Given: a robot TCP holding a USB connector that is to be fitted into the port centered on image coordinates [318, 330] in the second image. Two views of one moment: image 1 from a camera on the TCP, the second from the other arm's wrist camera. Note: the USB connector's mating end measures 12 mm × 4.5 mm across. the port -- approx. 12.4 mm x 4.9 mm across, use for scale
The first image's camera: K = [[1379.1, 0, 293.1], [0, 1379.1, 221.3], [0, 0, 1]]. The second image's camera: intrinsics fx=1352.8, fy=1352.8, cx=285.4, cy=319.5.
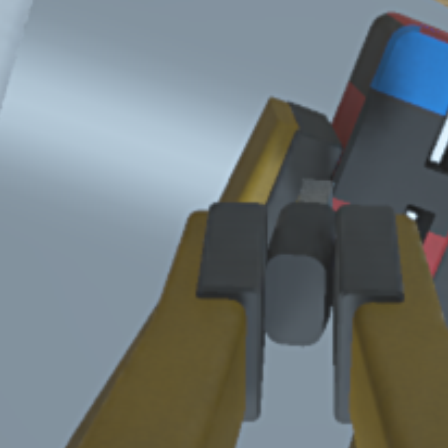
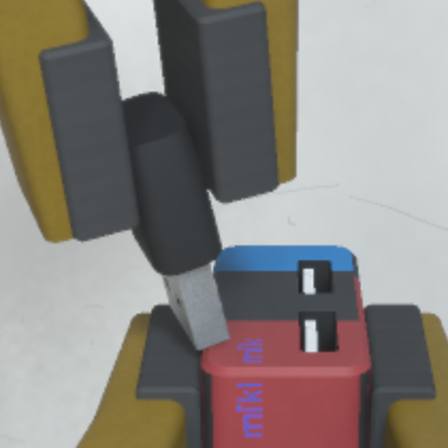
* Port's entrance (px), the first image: [406, 245]
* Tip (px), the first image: [317, 216]
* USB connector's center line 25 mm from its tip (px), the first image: [298, 287]
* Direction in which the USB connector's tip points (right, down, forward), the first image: [0.12, -0.38, 0.92]
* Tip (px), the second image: [199, 322]
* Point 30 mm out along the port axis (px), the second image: [320, 100]
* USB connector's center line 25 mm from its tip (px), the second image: [151, 151]
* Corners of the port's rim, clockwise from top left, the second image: [298, 311], [335, 311], [339, 351], [299, 351]
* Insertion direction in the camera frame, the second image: [0.00, 0.91, 0.41]
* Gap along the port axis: 1.3 mm
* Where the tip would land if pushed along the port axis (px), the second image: [199, 331]
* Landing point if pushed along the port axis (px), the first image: [315, 214]
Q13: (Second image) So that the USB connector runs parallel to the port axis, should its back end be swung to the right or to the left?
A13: Right
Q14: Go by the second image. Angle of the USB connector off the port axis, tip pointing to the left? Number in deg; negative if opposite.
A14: -11
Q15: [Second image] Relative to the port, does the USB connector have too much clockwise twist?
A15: No.
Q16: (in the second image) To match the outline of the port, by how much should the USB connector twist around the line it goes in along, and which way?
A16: Clockwise, 20°.
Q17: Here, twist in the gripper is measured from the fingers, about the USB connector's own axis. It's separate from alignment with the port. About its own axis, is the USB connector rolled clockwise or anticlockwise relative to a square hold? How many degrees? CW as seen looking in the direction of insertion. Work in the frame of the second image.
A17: Clockwise, 1°
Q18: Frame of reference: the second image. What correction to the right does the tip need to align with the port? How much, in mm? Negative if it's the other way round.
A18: 15.1
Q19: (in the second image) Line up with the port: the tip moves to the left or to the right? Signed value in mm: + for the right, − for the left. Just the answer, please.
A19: 15.1
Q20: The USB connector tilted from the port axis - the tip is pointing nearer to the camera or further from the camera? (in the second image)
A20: Further
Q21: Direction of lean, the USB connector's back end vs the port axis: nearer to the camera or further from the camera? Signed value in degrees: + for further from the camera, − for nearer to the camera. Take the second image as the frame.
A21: -11
